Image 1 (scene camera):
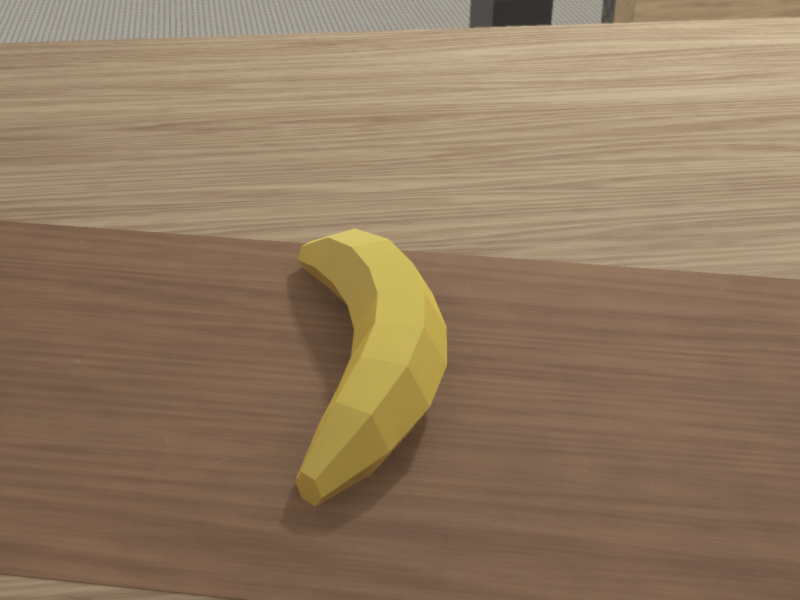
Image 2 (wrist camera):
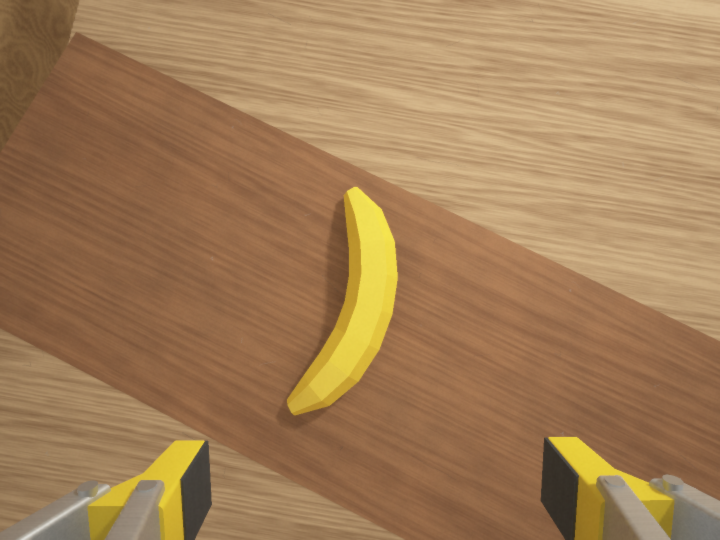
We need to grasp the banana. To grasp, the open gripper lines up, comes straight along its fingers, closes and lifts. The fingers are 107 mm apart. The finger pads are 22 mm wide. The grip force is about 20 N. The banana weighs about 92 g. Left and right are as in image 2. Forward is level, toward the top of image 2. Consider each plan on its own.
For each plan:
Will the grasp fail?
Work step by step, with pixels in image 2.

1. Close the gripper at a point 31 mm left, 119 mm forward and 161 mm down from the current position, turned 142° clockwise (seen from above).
Open fingertips: [262, 270] and [380, 178]
Their height above the table: 11 mm
Way in: clear.
The fingers overlap it by 8 mm from their tips.
They meet a corner or a slope.
That's too steep for friction to hold.
Answer: Yes.

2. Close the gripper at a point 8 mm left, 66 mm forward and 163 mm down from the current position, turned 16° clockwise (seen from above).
Open fingertips: [281, 278] and [427, 319]
Their height above the table: 9 mm
Way in: clear.
The fingers overlap it by 24 mm from their tips.
Width at the pads: 35 mm
Once gripped, the pads press on it head-on.
Weight: about 92 g
Center of mass: [357, 305]
The pads can hold that.
Answer: No.
